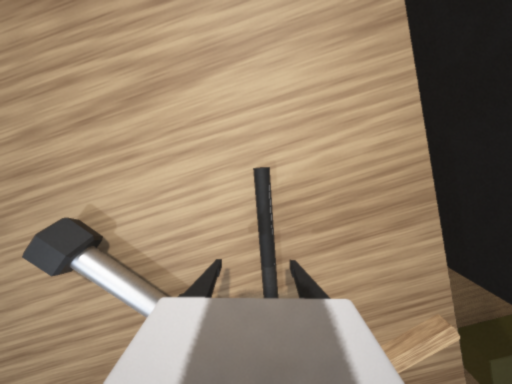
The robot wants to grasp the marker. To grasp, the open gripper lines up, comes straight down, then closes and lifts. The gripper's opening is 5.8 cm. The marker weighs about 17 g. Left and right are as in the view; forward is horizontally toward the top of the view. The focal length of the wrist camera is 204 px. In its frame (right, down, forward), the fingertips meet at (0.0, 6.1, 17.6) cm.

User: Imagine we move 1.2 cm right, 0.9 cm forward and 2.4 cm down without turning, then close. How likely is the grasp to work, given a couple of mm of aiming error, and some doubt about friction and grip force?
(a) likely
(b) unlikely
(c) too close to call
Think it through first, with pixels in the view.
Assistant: Open fingertips: (238, 240) and (298, 241)
Their height above the table: 1.8 cm
Way in: clear.
Between the pads: nothing. They close 0.2 cm short of it.
Answer: b

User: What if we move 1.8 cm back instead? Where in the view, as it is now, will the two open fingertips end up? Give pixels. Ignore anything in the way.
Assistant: (222, 281) and (288, 282)

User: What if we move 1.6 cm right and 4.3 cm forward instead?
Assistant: (239, 214) and (309, 214)

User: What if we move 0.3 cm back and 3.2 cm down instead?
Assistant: (227, 249) and (284, 249)

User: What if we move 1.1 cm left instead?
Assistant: (209, 262) and (276, 263)
